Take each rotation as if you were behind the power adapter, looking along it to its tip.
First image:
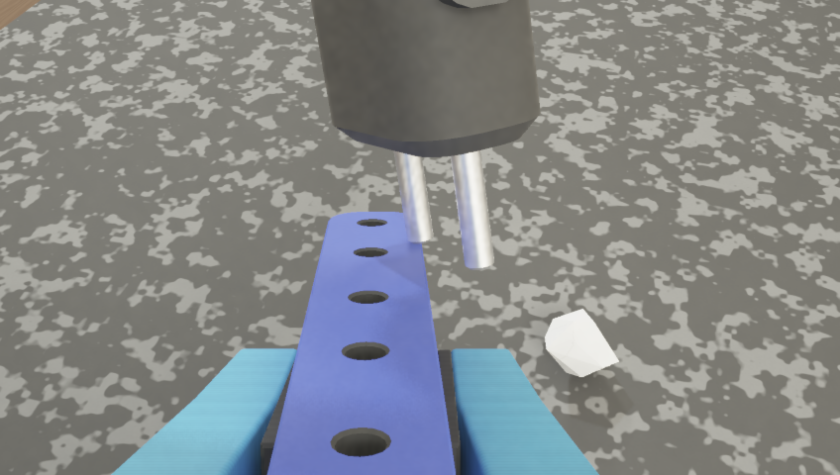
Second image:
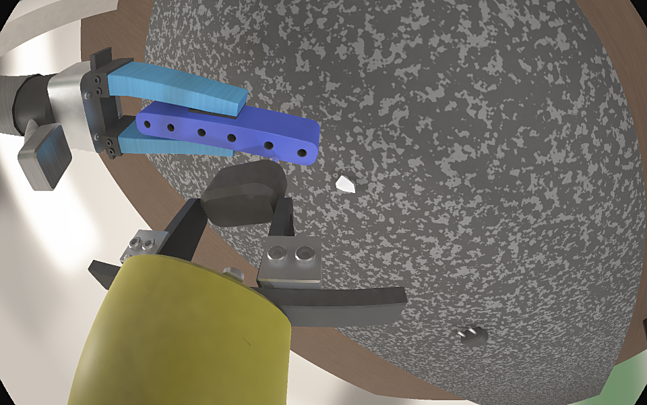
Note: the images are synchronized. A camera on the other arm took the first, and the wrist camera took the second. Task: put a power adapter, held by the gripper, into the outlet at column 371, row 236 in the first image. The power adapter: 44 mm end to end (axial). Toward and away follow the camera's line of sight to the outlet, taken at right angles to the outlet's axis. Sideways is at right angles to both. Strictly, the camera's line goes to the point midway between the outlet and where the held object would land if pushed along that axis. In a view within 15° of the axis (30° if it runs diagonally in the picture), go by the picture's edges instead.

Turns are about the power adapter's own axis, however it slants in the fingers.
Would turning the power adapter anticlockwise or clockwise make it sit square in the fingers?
Clockwise

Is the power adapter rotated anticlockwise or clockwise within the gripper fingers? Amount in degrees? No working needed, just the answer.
9° anticlockwise

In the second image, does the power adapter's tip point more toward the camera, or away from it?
Away
